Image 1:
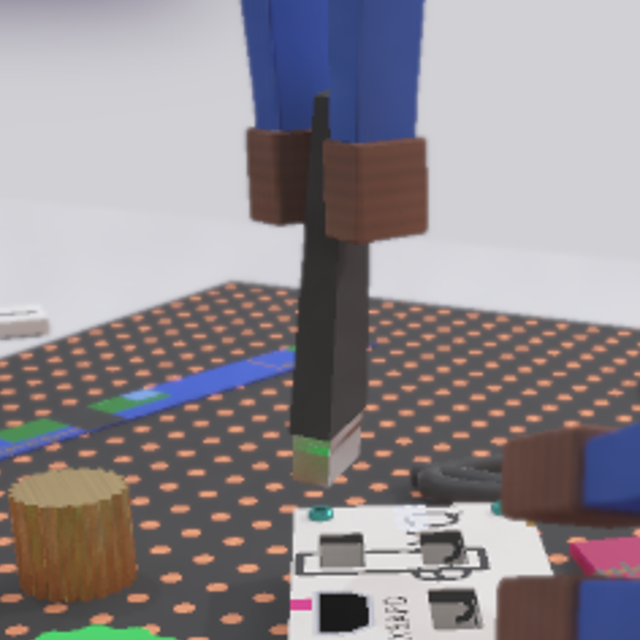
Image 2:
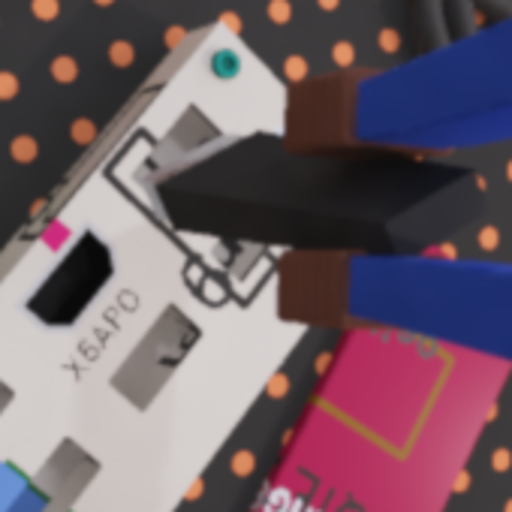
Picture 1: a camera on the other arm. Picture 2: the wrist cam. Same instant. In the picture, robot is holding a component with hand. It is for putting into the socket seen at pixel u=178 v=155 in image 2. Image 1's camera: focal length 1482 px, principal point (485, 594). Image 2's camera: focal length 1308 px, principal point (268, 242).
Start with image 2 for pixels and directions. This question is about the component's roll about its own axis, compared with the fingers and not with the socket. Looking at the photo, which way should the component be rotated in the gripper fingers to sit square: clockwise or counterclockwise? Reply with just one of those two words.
clockwise

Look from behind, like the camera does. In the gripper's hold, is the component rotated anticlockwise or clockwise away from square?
It's rotated anticlockwise by 31 degrees.

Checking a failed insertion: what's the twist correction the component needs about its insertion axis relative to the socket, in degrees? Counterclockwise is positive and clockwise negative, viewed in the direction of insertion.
21°

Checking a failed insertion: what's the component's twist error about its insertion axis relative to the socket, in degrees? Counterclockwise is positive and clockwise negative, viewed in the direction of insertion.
-21°

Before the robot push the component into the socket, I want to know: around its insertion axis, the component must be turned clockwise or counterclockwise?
Counterclockwise

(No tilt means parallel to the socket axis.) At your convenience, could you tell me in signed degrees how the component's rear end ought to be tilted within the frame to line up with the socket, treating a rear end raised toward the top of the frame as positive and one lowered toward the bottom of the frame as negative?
+7°

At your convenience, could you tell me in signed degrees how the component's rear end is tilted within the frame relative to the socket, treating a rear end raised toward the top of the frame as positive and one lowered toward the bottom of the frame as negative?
-7°

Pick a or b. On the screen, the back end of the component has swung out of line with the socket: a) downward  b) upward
a

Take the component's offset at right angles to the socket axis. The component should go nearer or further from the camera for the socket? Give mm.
Further, 8 mm.

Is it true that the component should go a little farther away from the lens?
Yes

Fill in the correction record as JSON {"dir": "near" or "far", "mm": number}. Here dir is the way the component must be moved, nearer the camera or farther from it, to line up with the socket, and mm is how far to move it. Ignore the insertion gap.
{"dir": "far", "mm": 8}

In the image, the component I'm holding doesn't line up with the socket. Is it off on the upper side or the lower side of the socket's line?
lower

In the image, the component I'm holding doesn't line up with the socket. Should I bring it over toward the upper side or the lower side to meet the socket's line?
upper

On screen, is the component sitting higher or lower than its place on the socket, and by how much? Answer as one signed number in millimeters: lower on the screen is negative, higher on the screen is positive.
-4 mm
